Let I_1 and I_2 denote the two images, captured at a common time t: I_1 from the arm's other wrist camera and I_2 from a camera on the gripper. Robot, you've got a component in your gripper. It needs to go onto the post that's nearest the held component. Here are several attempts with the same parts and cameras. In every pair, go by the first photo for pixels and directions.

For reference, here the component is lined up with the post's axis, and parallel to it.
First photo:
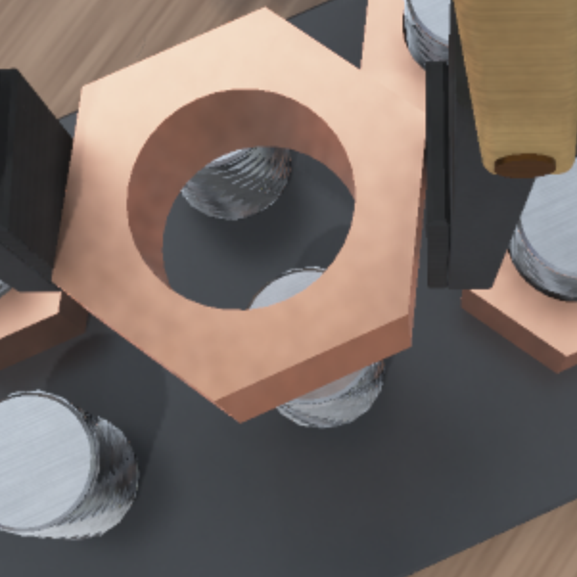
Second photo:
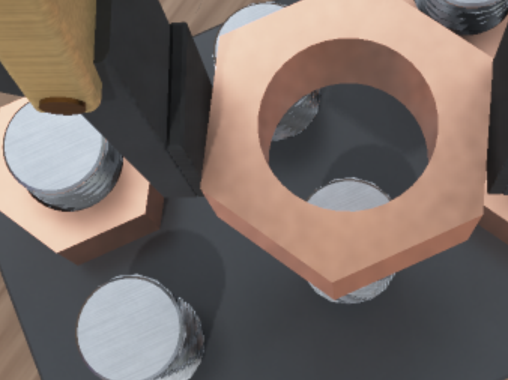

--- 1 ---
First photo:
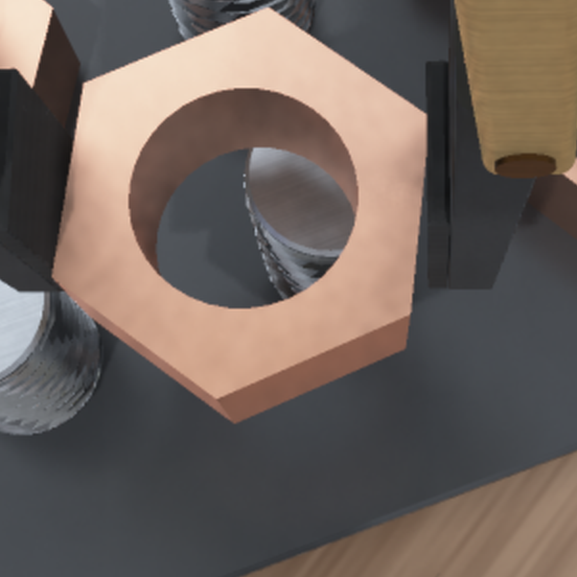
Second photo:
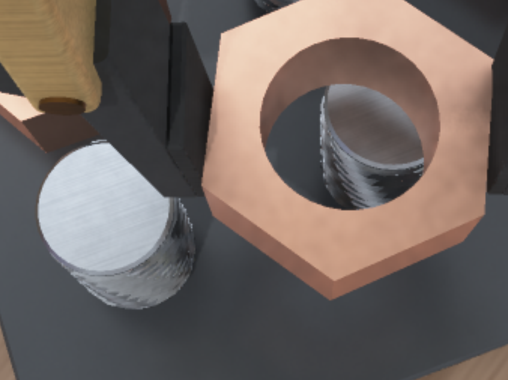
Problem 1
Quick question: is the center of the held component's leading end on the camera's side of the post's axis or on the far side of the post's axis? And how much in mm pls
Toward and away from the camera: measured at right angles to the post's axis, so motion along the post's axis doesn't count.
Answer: Camera's side, 11 mm

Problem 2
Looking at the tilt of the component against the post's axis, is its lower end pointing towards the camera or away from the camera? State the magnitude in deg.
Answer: Away, 2.1°
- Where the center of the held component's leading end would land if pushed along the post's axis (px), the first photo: [264, 266]

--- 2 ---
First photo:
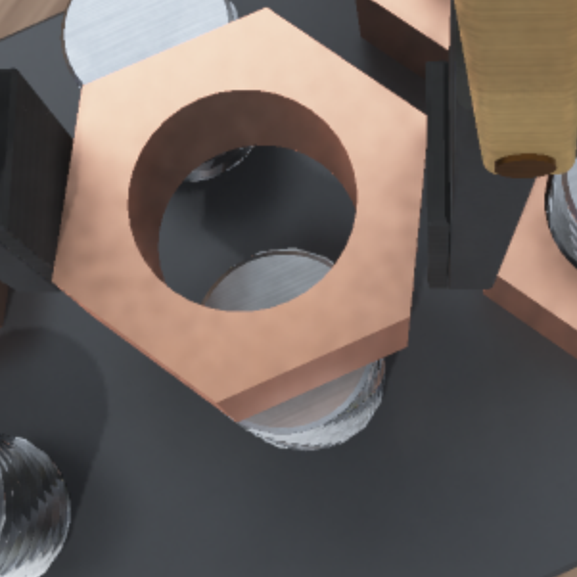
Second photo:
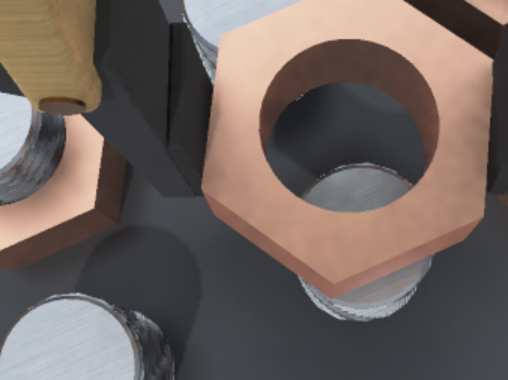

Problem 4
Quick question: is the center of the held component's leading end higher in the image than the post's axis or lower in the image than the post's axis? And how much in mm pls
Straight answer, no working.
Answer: Higher, 11 mm

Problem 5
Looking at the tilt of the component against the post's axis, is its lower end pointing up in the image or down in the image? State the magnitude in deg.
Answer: Down, 1.5°
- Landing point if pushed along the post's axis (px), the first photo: [264, 250]

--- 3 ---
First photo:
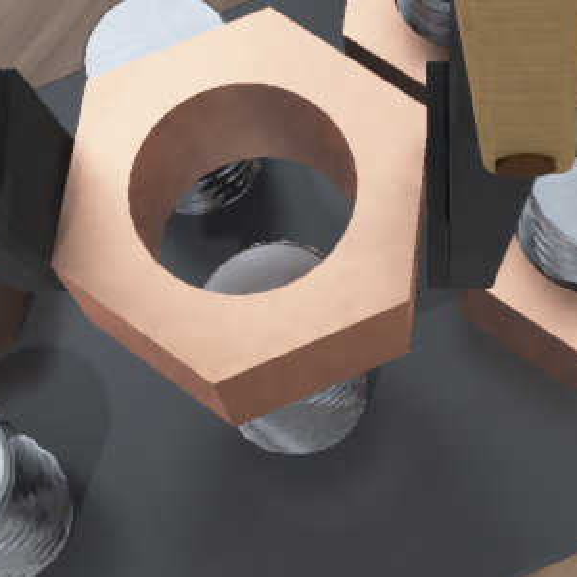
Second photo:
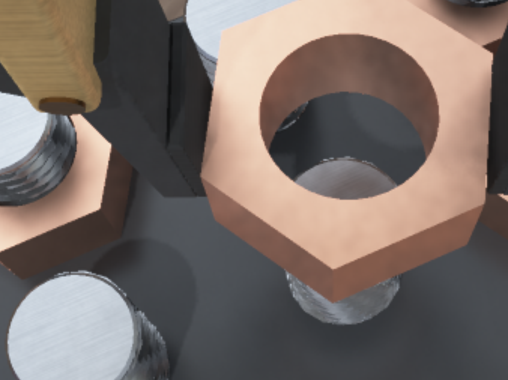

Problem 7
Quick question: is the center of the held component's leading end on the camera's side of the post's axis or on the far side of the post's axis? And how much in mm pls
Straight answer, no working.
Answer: Far side, 1 mm

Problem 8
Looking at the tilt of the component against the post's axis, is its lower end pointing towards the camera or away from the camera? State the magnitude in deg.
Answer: Away, 0.4°
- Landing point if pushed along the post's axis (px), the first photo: [280, 306]
